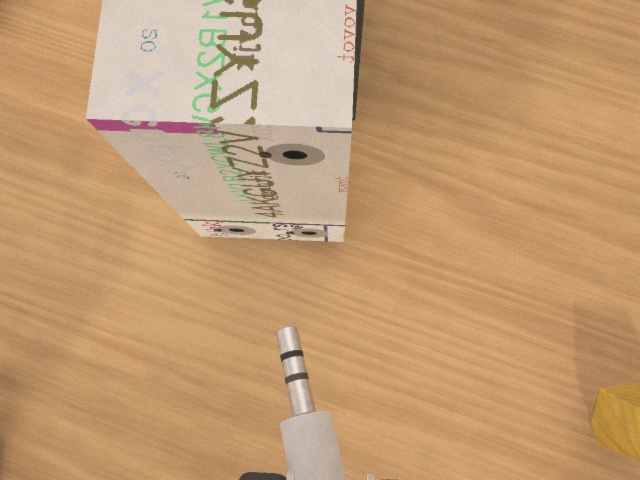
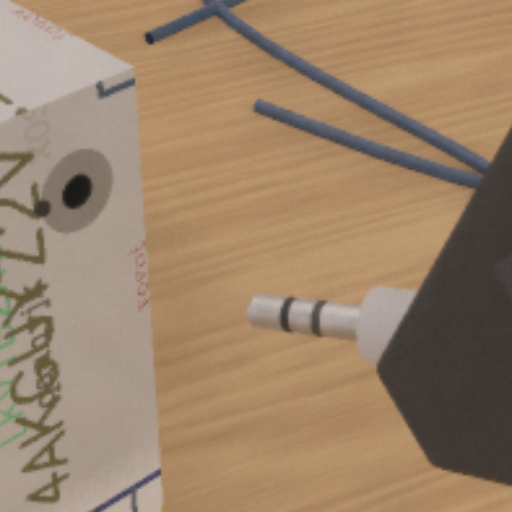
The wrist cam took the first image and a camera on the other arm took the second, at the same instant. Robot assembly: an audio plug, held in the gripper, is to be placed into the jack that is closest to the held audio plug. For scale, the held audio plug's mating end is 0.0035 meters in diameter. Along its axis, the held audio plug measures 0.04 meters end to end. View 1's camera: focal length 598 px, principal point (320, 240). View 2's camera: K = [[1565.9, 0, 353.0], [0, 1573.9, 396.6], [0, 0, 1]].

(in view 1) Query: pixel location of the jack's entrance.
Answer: (294, 154)
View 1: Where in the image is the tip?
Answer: (285, 327)
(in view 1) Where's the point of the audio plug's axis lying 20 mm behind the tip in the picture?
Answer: (314, 461)
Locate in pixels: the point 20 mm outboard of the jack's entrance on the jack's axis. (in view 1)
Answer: (287, 275)
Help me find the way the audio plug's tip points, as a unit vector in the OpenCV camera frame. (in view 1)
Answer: [-0.22, -0.87, 0.43]
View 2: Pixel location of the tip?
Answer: (253, 310)
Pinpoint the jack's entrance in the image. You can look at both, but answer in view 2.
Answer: (77, 191)
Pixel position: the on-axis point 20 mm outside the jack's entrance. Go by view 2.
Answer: (199, 266)
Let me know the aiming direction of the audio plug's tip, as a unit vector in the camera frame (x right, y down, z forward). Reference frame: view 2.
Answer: [-0.87, -0.13, 0.48]
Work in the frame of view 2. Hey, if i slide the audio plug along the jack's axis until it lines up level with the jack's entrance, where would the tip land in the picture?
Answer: (78, 201)
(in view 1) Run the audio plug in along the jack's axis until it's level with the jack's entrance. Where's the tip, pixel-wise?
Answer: (295, 157)
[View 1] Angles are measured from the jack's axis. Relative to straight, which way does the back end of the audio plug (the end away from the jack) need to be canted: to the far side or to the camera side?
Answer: Far side
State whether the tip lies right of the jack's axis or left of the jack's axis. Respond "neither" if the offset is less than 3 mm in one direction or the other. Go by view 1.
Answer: neither
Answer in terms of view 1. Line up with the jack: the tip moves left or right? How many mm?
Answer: 0 mm
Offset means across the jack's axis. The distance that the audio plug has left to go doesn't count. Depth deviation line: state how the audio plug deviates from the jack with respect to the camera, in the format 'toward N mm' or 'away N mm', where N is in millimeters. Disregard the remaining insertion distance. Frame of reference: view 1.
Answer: away 1 mm
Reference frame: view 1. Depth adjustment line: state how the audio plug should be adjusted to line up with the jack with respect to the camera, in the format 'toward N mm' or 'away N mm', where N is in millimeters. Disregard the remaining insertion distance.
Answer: toward 1 mm
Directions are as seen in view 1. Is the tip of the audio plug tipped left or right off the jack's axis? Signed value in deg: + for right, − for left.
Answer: -15
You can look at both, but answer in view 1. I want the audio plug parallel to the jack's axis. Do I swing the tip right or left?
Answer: right
